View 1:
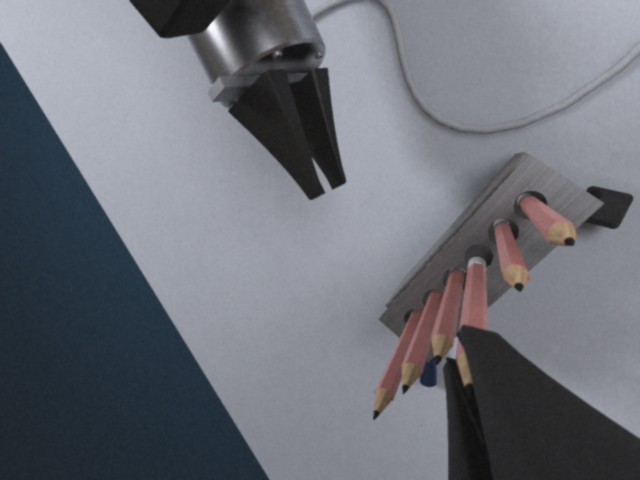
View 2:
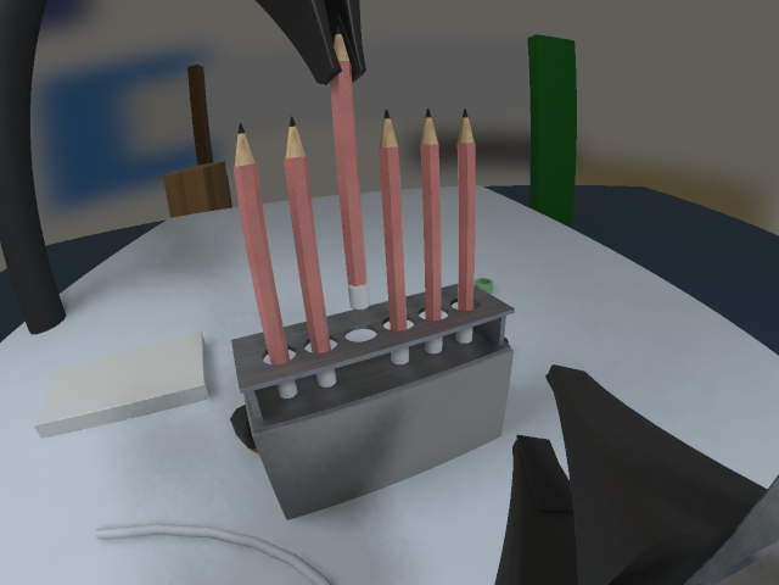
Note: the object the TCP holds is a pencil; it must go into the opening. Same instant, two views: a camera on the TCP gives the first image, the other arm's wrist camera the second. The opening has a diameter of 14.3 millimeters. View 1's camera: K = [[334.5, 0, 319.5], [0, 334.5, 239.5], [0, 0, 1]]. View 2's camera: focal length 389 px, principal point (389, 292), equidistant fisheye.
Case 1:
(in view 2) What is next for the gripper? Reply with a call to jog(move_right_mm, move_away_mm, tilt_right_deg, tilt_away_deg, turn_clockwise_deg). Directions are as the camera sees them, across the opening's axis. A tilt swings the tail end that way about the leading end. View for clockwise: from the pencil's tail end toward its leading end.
jog(-0.9, -0.3, 0, 0, 0)
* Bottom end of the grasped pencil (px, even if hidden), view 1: (477, 264)
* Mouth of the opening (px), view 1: (478, 256)
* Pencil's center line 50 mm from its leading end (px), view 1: (475, 299)
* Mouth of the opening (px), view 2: (360, 332)
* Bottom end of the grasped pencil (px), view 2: (360, 307)
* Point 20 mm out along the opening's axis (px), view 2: (356, 290)
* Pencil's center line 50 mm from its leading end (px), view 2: (348, 185)
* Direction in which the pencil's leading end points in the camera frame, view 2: [0.06, 0.91, 0.41]
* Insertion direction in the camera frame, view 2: [0.06, 0.91, 0.41]
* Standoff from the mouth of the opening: 12 mm
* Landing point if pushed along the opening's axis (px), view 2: (362, 332)
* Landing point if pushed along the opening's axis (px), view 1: (477, 258)

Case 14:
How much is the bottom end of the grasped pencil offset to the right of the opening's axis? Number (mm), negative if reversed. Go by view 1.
-1
